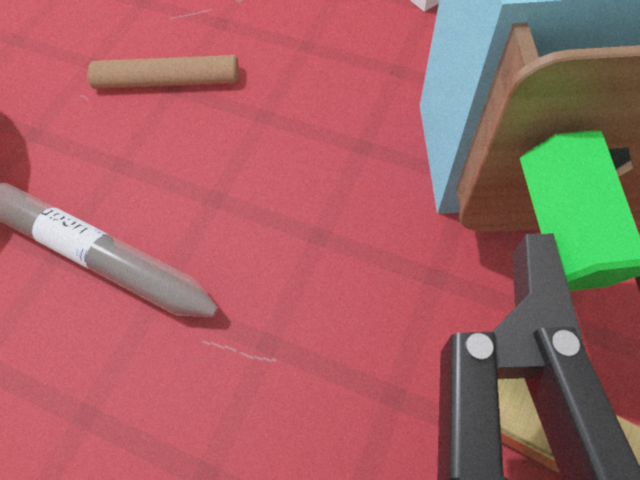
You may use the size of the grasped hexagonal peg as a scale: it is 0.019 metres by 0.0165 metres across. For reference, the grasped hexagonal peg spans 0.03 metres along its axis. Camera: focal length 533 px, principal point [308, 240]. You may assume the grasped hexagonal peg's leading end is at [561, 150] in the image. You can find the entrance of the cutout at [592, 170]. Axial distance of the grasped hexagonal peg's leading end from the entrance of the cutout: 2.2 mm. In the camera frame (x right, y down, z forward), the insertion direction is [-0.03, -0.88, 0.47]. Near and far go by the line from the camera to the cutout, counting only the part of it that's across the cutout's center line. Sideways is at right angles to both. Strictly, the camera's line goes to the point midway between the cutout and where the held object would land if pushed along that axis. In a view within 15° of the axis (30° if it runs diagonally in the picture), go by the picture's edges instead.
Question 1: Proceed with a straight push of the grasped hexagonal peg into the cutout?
No. Swing the grasped hexagonal peg's rear end 7° toward the viewer, pivoting on its leading end. Shift the grasped hexagonal peg 5.0 mm to the right and 16.4 mm away from the viewer. Then slide it straight in.
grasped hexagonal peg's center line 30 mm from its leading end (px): [602, 277]
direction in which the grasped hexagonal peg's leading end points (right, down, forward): [-0.10, -0.92, 0.37]
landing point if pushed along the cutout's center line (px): [558, 142]
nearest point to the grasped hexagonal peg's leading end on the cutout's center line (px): [595, 177]
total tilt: 7°
